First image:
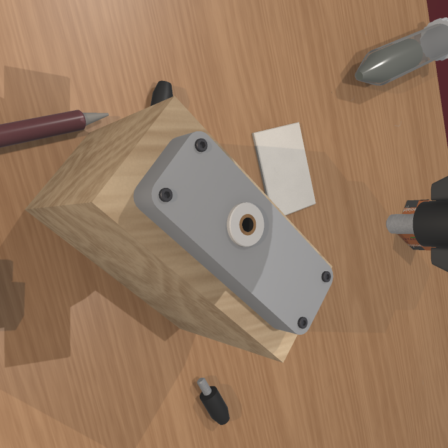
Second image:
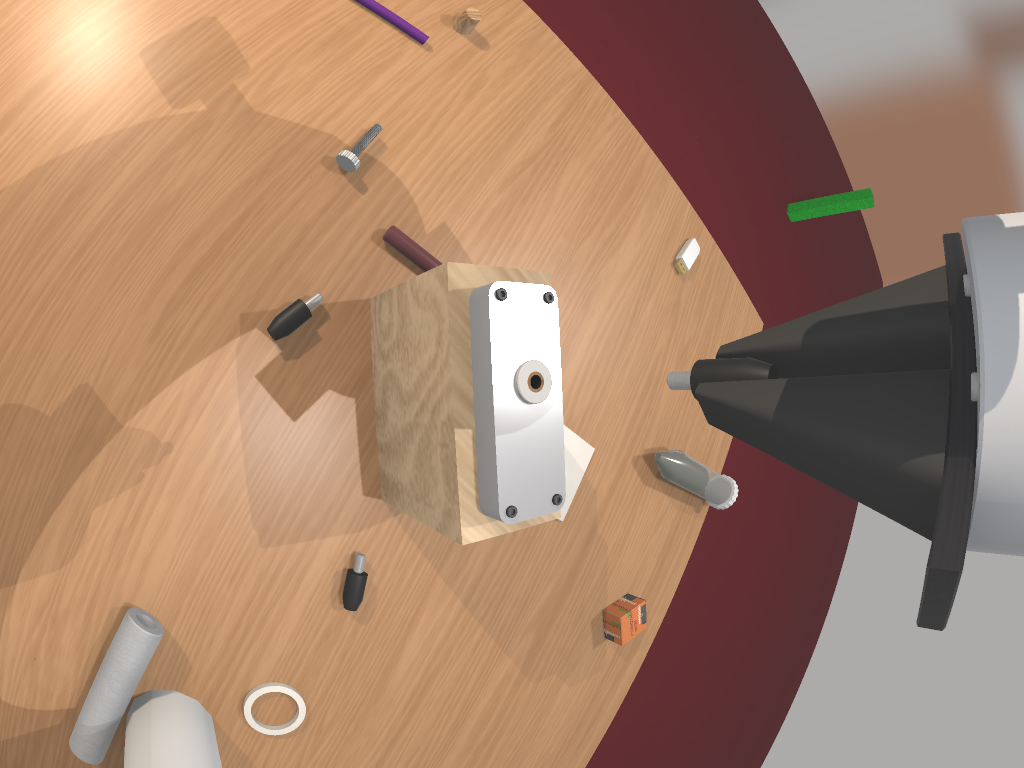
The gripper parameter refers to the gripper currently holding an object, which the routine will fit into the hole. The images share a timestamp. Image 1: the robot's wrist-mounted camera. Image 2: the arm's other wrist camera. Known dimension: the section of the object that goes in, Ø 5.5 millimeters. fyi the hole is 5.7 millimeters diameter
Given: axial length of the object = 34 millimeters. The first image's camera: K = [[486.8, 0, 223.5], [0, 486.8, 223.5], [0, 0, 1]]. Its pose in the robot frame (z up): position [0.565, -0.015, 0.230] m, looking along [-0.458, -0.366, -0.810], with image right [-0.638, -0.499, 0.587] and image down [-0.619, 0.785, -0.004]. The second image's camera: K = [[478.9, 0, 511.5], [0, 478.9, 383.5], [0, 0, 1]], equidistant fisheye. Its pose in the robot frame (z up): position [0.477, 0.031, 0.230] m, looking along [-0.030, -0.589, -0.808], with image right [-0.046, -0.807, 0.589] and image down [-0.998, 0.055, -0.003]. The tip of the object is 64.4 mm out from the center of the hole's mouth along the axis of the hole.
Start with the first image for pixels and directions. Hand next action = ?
It's lined up and straight, so push it straight in.
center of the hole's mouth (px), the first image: [247, 224]
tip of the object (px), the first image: [390, 223]
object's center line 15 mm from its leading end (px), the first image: [440, 223]
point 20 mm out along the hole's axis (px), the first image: [282, 224]
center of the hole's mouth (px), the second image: [535, 382]
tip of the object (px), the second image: [670, 380]
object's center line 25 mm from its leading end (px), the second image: [744, 380]
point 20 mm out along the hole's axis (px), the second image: [570, 381]
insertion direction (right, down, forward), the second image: [-0.59, 0.00, 0.81]
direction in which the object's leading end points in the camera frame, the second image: [-0.59, 0.00, 0.81]
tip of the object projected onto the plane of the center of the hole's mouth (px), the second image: [535, 382]
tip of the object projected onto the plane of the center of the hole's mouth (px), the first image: [247, 224]

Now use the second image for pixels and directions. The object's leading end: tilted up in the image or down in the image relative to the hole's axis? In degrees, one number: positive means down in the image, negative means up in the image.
-0.2
